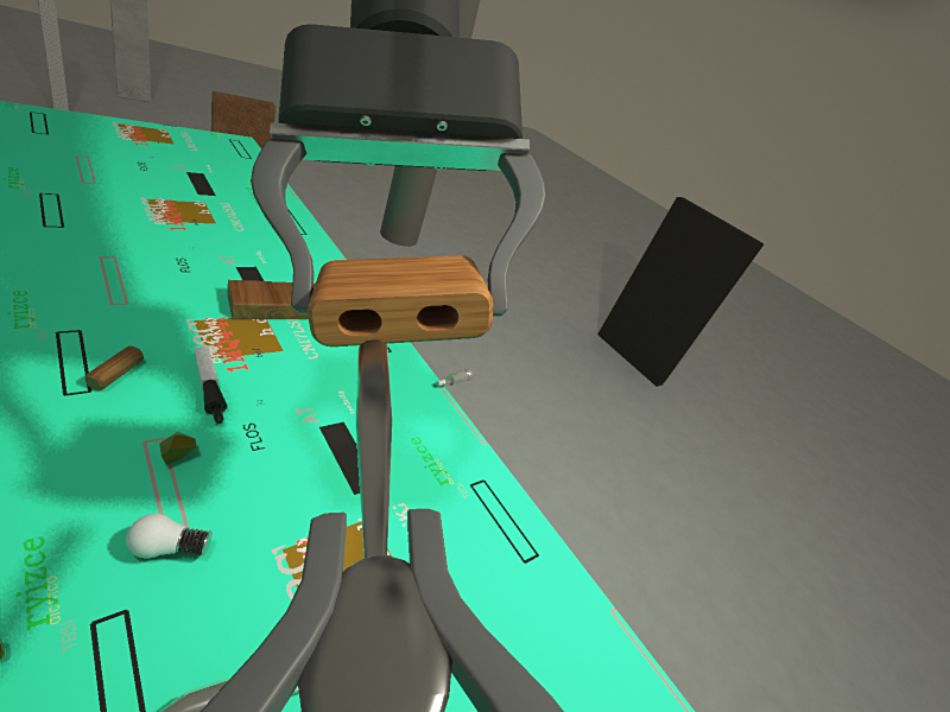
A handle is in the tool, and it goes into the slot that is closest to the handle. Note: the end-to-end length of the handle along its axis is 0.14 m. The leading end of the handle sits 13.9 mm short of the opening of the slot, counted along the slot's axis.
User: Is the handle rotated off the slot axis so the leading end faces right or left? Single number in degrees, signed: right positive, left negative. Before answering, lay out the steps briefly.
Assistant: Leading end at [373, 343]
50 mm back along its center line: [374, 423]
If it were straight, that would be at [370, 419]
The difference has a component of 4.1 px right
At about 3.35 px/mm, that's 4.1 / 3.35 = 1.2 mm
Its tail end leans asin(1.2 / 50) = 1° that way, so its leading end points left
Final answer: -1
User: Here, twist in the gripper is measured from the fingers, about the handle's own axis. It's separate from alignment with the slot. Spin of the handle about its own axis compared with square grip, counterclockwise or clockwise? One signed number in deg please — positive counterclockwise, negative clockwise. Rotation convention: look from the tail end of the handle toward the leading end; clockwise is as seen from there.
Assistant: +5
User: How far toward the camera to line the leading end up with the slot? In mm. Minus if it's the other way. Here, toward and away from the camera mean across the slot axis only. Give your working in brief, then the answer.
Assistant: Leading end at [373, 343], slot at [360, 322]
Gap along the axis ≈ 13.9 mm
Pushed straight in, it lands at [373, 328]
Its miss has a component of 4.4 px away from the camera
Scale that way ≈ 2.19 px/mm
Offset = 4.4 / 2.19 = 2.0 mm
Final answer: +2.0
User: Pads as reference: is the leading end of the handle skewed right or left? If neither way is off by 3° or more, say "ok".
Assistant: ok
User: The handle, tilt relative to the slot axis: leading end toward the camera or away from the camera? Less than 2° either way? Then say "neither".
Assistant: neither
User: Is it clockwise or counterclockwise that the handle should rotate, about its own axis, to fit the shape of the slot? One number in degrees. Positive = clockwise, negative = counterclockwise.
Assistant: 0
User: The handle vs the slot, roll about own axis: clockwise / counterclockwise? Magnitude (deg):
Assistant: 0°
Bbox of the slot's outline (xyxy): [337, 309, 381, 335]
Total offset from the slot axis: 6.0 mm
